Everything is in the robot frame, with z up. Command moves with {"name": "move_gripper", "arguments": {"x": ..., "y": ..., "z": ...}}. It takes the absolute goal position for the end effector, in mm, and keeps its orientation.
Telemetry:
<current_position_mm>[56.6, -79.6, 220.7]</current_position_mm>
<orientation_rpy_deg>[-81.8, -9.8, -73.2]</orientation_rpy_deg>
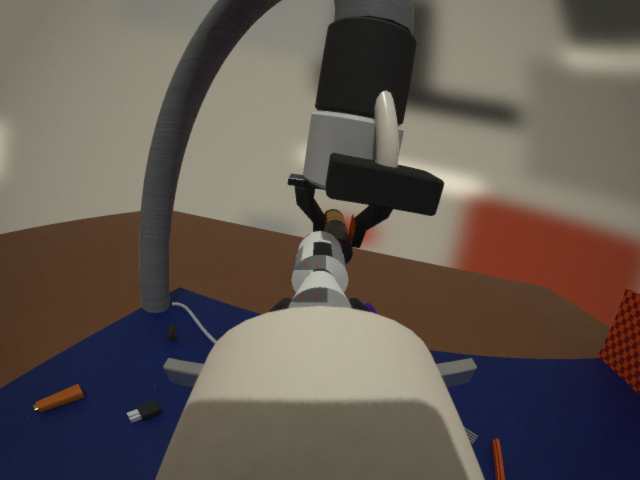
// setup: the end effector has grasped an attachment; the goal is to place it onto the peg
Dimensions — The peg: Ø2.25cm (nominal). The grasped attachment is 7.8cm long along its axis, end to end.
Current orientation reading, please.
[-81.8, -9.8, -73.2]
